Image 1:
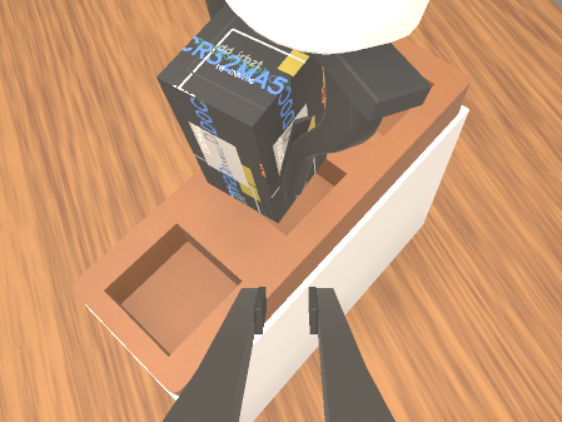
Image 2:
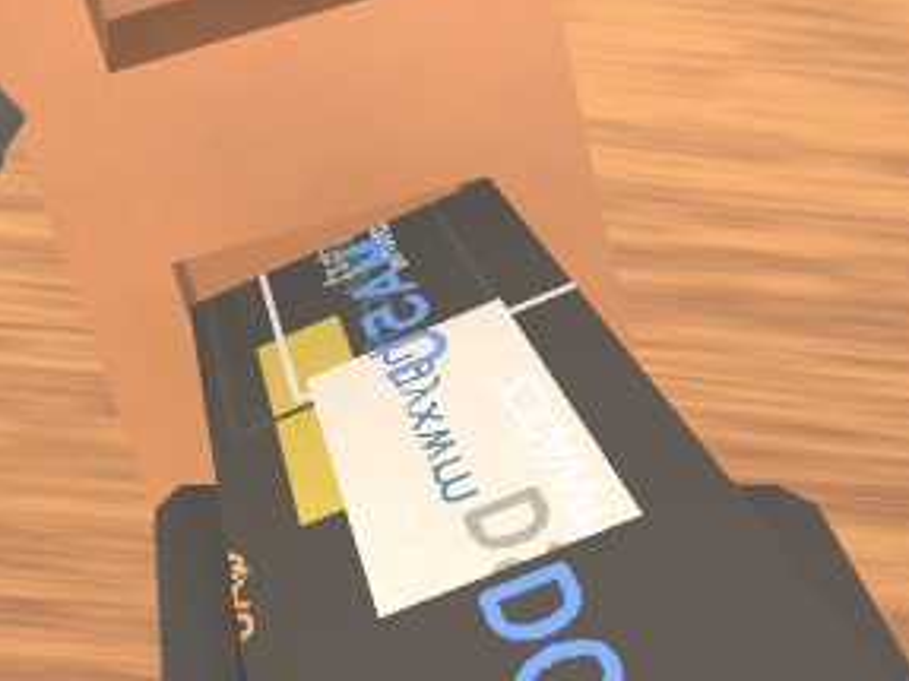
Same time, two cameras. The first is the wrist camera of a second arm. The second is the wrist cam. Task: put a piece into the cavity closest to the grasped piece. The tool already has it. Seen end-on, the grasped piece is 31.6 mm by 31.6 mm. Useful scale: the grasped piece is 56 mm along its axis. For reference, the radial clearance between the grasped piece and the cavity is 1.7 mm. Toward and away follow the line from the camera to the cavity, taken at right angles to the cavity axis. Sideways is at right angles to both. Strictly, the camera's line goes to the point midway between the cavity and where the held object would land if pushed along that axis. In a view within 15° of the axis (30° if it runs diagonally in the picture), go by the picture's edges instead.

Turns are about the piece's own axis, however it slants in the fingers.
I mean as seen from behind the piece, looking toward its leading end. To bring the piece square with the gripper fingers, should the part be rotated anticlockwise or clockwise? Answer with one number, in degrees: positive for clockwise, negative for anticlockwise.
26
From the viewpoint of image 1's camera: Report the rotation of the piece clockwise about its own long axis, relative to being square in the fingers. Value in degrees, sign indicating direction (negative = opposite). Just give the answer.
-26
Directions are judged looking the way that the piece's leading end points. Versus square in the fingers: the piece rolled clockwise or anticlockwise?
Anticlockwise
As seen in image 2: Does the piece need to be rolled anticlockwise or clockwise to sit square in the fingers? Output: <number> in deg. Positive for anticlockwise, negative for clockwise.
-26
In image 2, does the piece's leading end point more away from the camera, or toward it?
Away
